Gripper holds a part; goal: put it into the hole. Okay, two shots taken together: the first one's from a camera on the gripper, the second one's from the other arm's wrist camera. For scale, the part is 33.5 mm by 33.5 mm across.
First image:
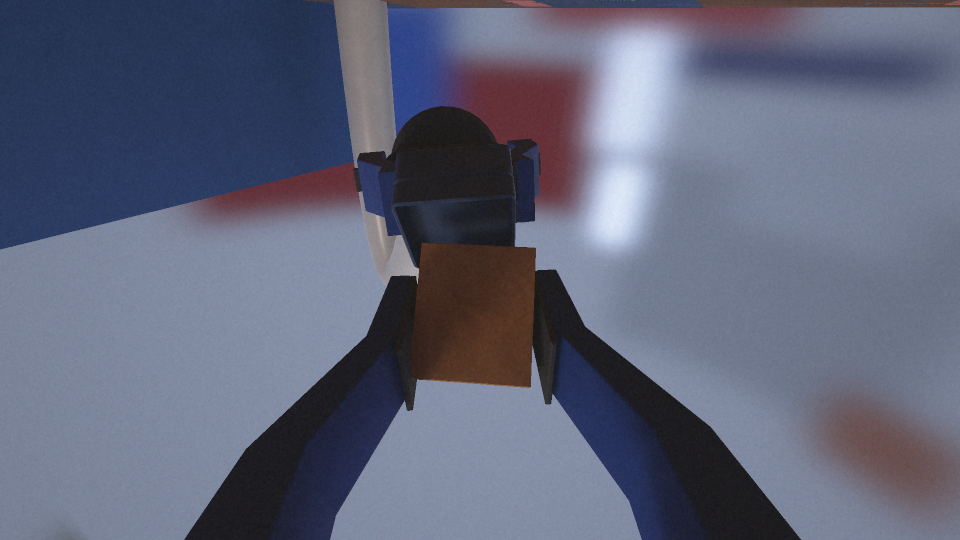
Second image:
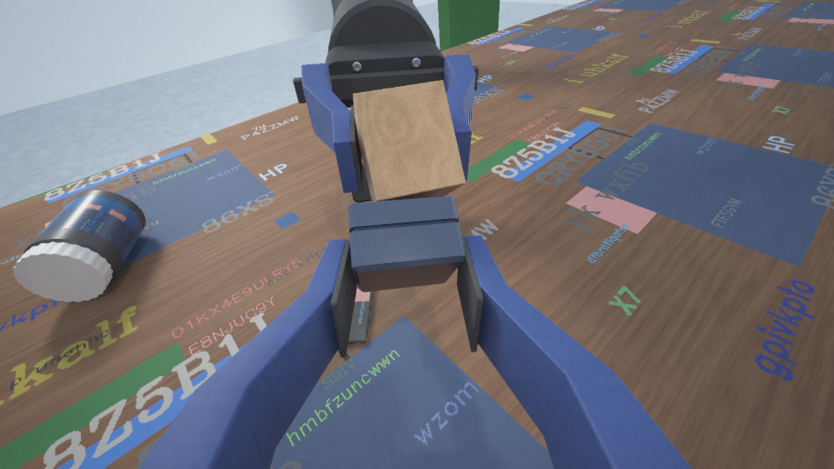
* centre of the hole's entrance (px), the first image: (459, 237)
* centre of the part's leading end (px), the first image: (481, 258)
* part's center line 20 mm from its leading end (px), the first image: (477, 318)
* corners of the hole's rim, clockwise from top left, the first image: (394, 206), (512, 198), (511, 261), (417, 267)
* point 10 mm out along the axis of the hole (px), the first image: (459, 261)
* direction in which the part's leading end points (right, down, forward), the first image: [0.07, -0.98, 0.21]
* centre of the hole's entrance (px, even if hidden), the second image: (400, 220)
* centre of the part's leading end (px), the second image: (415, 198)
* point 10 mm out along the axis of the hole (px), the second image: (397, 197)
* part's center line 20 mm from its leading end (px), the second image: (404, 150)
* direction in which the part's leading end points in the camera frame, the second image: [0.22, 0.98, 0.00]
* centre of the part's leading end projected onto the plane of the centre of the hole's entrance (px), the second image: (418, 217)
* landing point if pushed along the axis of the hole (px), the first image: (480, 237)
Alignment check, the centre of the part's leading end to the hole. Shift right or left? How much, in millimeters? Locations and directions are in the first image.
7.3 mm left
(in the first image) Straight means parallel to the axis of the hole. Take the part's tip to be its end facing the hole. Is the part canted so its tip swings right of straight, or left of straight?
Right
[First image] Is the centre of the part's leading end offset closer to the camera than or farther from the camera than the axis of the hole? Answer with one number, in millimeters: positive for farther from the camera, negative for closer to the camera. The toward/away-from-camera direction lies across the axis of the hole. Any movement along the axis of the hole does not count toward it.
0.6
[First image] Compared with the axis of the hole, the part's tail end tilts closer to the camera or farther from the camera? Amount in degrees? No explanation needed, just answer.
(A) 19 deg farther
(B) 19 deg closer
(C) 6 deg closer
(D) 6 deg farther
A
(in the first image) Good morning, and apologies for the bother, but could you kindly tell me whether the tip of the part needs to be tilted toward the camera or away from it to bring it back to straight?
Away
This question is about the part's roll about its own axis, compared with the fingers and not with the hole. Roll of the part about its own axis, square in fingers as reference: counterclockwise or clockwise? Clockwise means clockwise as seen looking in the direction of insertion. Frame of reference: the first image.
counterclockwise
